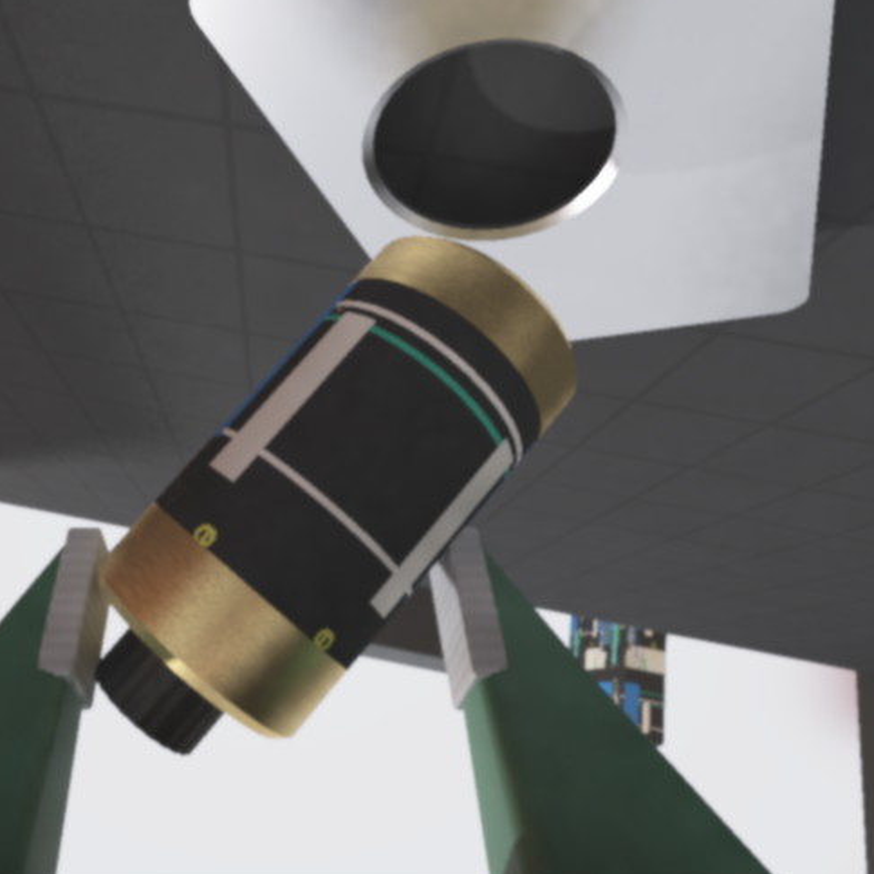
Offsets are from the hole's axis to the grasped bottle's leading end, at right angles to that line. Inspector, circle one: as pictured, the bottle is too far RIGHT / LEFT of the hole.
Right

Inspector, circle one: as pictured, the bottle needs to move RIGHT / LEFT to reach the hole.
Left

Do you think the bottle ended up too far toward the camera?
No

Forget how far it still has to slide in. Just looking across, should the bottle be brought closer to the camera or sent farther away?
closer

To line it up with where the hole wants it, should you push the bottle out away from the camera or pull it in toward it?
Pull in

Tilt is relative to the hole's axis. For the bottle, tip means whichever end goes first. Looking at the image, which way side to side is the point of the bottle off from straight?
Right
